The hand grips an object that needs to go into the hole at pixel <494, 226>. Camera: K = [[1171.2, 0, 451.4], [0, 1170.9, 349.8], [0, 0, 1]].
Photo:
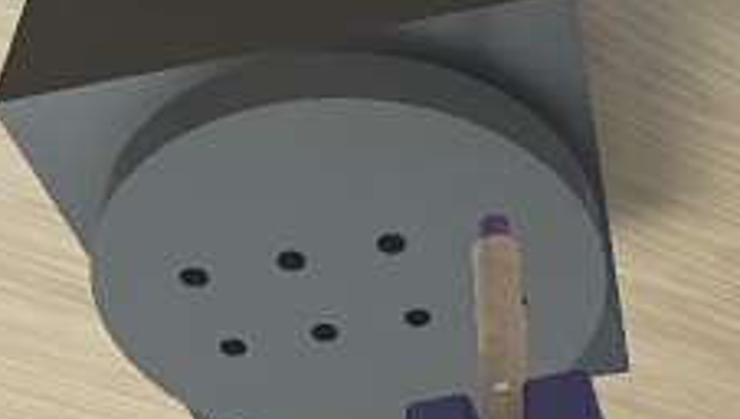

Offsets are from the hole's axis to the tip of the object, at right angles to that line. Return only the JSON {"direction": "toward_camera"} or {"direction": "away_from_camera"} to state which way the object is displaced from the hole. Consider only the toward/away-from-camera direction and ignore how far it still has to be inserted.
{"direction": "toward_camera"}
